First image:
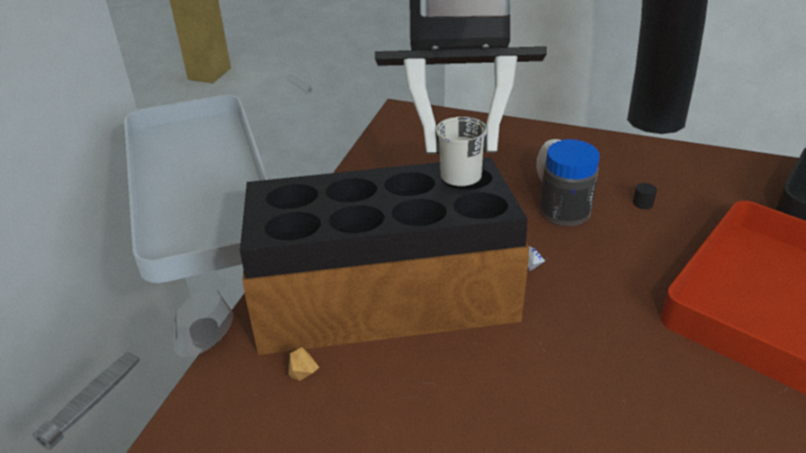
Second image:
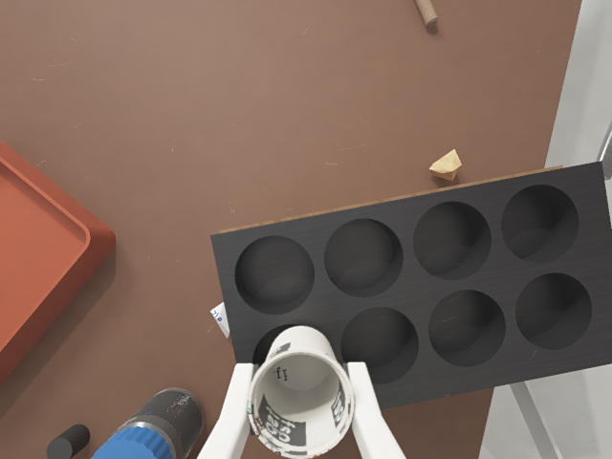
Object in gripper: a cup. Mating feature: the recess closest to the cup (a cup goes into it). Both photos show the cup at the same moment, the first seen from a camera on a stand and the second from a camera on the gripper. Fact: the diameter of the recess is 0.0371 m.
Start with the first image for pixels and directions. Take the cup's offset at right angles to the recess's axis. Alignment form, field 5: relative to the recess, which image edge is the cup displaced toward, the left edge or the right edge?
Left edge

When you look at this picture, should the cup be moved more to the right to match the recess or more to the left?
right

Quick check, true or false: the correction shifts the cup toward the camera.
False

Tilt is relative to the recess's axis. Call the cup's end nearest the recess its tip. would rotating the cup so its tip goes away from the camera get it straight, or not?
no
